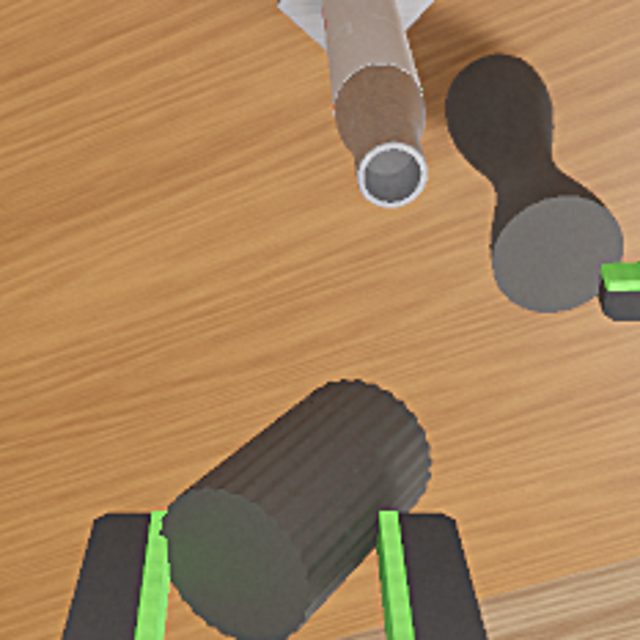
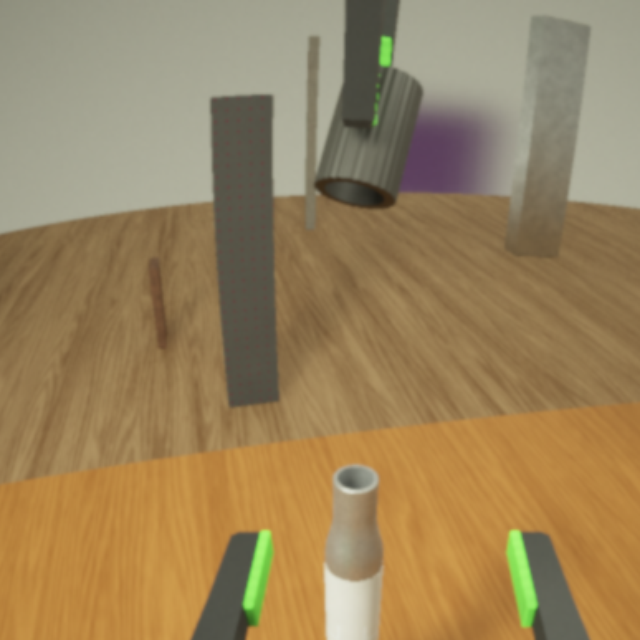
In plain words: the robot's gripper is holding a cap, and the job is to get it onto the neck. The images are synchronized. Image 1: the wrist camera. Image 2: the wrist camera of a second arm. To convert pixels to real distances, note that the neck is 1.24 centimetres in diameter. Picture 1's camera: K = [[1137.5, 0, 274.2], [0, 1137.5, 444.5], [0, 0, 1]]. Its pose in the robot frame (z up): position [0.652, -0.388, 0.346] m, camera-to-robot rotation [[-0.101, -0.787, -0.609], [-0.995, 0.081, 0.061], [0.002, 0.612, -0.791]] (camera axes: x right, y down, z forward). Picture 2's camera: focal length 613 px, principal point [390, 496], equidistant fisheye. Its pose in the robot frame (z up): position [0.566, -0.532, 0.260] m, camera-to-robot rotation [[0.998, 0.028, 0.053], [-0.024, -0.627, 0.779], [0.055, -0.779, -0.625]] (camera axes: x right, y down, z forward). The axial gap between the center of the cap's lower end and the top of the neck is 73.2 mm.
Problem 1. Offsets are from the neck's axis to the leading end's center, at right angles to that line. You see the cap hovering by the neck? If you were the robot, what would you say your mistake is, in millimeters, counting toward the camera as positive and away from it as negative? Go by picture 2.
-10.0 mm
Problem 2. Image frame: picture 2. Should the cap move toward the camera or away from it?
toward
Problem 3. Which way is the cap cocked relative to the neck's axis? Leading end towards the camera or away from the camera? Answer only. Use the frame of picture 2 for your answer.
towards
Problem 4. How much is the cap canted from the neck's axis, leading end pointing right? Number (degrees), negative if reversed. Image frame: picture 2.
-11
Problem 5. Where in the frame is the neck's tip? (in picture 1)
[392, 176]
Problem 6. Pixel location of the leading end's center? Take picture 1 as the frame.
[362, 449]
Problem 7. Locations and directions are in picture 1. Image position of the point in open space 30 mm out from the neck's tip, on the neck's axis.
[408, 258]
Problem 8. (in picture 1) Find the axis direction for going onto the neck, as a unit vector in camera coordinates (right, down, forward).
[0.00, -0.61, 0.79]
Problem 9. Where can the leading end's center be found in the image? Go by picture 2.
[354, 193]
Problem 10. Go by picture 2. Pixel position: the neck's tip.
[356, 477]
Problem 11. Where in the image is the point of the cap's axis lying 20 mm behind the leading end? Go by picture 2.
[374, 119]
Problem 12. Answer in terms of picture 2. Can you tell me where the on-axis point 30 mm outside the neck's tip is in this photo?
[358, 379]
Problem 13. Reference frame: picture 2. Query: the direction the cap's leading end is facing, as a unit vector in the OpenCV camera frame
[-0.22, 0.97, 0.13]
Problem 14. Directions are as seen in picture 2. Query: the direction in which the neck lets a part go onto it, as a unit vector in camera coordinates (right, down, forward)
[-0.05, 0.78, 0.63]
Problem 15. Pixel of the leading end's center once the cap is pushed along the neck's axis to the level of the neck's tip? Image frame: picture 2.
[347, 456]
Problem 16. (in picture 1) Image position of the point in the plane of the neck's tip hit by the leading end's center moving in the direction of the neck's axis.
[336, 194]
